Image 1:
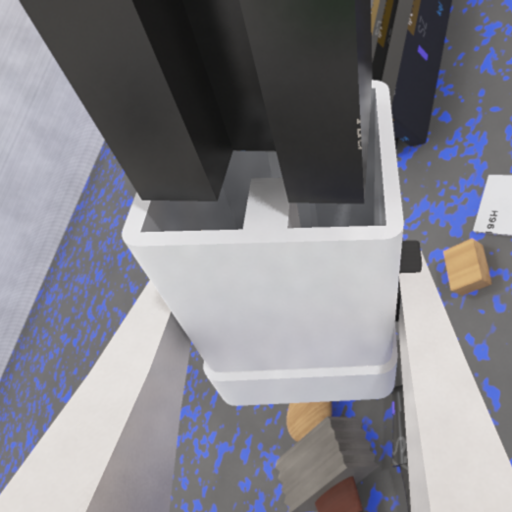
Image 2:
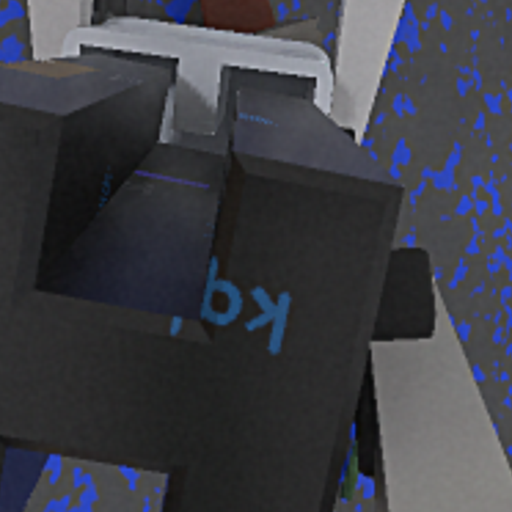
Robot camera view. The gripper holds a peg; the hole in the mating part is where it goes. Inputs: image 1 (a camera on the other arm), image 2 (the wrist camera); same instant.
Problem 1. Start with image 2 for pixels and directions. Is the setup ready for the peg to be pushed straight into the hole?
No. Turn the peg 4° counterclockwise, as seen from its tail end. Then guide it straight in.

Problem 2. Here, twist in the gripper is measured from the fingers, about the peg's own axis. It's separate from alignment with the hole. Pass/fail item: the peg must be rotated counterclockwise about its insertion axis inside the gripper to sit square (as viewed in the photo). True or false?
True

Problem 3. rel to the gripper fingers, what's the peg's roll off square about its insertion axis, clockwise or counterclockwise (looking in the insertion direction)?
clockwise

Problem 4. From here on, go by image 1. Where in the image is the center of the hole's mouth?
[275, 149]

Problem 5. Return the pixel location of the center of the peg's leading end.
[272, 135]

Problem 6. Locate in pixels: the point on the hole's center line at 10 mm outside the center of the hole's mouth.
[265, 103]

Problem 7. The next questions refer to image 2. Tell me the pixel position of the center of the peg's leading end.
[186, 181]

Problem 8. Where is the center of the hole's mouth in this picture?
[187, 177]

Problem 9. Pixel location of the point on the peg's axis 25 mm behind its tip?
[179, 198]

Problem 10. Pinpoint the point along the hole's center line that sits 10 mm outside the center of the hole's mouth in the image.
[183, 184]

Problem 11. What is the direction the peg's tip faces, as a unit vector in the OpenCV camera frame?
[-0.13, -0.20, 0.97]

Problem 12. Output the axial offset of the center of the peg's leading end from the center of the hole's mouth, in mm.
3.2

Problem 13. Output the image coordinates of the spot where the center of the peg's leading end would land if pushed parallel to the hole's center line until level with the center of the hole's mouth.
[187, 178]

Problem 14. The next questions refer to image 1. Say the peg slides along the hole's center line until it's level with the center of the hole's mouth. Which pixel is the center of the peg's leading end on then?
[275, 148]
